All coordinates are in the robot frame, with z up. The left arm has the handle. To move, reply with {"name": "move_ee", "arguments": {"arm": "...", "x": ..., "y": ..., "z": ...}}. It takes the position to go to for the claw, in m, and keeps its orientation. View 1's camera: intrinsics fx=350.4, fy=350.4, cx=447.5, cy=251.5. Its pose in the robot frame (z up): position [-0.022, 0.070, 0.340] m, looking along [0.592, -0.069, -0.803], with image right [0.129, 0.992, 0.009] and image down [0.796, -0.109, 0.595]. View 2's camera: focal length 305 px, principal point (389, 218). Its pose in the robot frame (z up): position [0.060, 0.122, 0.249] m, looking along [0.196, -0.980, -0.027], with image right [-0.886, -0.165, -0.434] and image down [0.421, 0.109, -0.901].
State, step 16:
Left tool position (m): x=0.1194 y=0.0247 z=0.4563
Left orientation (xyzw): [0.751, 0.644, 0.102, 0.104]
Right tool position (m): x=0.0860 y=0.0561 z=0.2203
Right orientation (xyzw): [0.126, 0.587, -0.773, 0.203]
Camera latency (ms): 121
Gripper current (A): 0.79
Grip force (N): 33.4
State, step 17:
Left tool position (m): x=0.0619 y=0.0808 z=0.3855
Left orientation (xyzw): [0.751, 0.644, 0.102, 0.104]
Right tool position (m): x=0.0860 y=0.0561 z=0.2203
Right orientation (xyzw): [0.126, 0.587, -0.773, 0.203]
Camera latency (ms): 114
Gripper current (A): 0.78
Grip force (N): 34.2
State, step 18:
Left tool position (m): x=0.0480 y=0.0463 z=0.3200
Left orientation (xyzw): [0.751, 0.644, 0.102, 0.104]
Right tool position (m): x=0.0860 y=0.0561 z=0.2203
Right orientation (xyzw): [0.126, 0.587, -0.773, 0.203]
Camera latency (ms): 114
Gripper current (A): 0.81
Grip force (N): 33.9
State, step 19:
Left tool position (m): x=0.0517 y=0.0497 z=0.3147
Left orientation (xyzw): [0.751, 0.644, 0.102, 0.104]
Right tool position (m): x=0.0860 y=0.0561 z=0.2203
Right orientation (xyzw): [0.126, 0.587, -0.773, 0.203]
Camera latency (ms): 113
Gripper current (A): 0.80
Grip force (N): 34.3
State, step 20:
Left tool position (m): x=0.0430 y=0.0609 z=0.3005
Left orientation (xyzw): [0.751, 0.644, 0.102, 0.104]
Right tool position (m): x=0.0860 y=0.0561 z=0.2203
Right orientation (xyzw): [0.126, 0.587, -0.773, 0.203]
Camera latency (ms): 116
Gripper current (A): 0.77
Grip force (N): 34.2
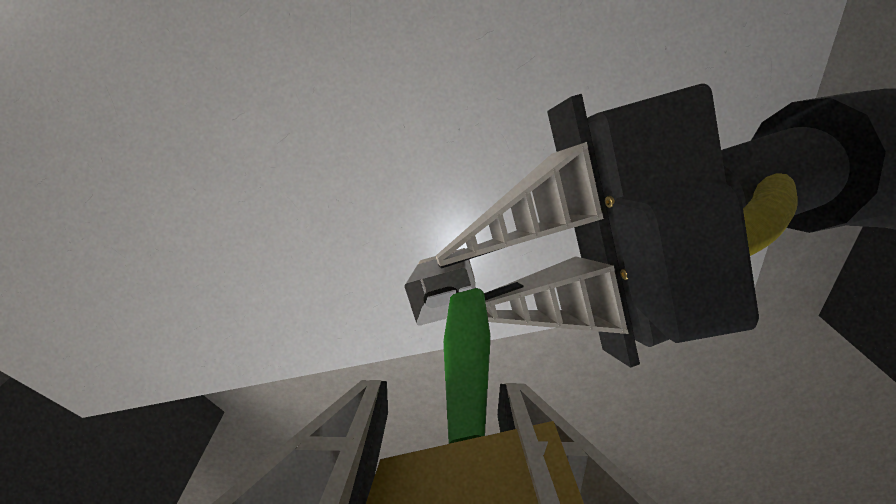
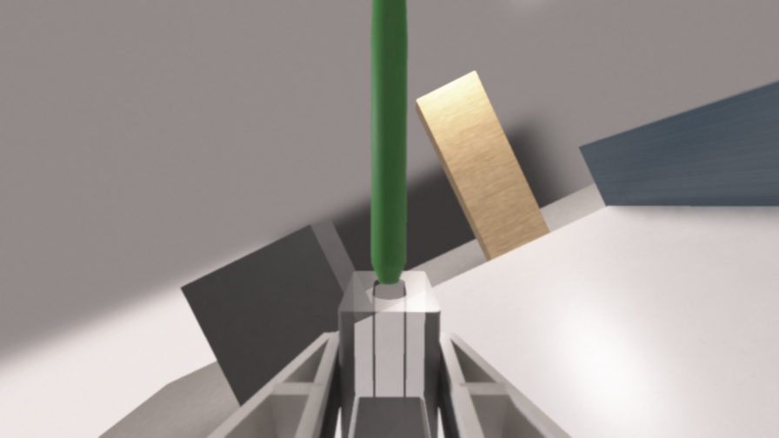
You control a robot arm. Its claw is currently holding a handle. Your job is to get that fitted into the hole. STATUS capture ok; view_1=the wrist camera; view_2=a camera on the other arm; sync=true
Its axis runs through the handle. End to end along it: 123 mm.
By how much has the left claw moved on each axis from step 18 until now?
x=-0.0050 y=0.0146 z=-0.0195
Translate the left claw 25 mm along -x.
{"name": "move_ee", "arguments": {"arm": "left", "x": 0.0180, "y": 0.0609, "z": 0.3005}}
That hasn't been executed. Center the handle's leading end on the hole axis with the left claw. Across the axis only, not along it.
{"name": "move_ee", "arguments": {"arm": "left", "x": 0.0446, "y": 0.0498, "z": 0.3012}}
